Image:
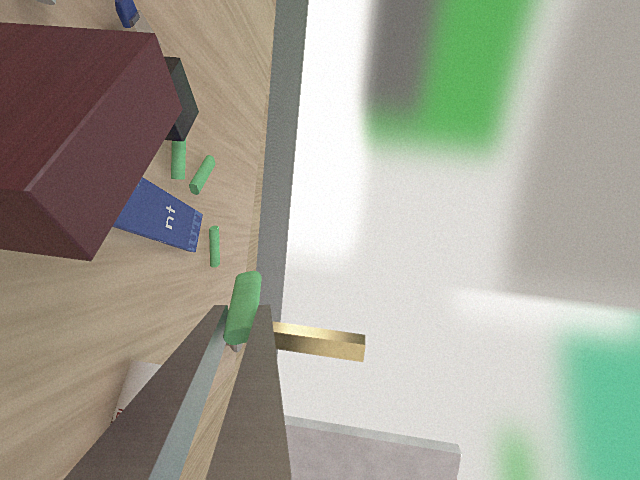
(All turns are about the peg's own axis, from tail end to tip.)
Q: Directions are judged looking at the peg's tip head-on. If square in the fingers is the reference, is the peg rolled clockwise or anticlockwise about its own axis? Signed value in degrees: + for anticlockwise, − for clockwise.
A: -11
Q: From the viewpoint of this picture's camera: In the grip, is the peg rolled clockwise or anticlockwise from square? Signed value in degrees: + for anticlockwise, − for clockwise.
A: 11
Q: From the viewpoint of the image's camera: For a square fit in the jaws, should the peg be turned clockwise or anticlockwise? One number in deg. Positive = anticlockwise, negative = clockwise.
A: -11
